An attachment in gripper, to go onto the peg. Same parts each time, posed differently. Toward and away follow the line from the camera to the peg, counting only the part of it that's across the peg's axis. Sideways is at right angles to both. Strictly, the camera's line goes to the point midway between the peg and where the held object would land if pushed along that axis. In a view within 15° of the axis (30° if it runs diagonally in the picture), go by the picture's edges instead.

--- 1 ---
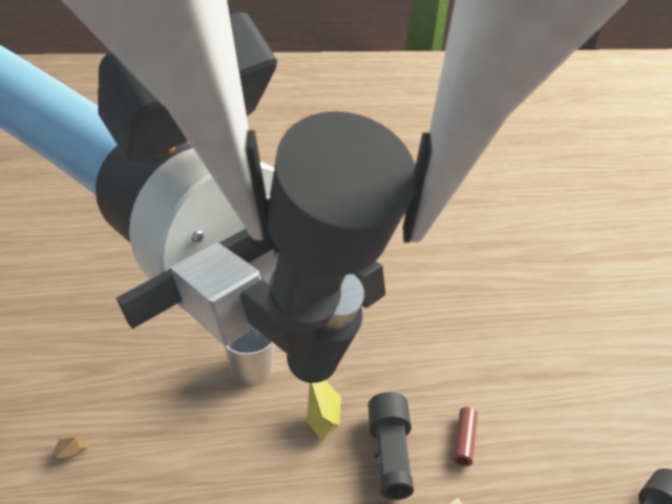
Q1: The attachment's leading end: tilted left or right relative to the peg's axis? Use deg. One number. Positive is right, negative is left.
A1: -2
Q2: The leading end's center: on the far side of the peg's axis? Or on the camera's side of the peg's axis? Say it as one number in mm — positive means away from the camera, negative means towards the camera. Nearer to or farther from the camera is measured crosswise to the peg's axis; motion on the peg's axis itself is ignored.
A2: -8
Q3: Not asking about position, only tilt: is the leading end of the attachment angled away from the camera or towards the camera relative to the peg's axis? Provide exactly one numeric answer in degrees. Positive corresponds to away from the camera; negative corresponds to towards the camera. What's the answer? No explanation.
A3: -3
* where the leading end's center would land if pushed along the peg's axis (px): (300, 303)

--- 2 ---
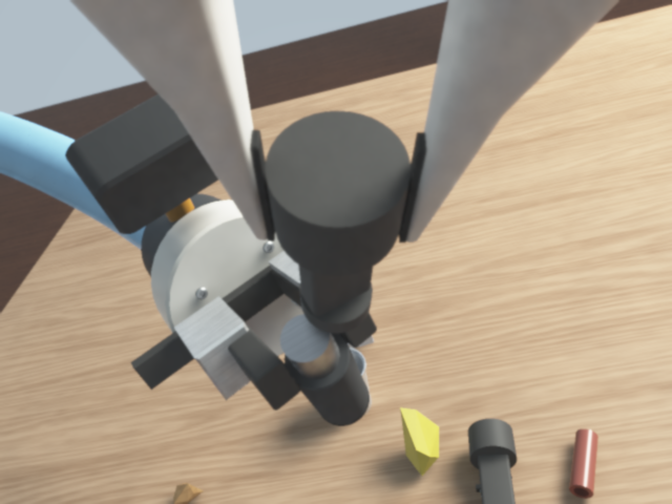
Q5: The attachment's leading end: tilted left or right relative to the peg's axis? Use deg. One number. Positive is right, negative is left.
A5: -9
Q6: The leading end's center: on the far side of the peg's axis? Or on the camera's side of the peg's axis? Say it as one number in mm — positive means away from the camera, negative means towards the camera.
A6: 6
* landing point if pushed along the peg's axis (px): (336, 303)
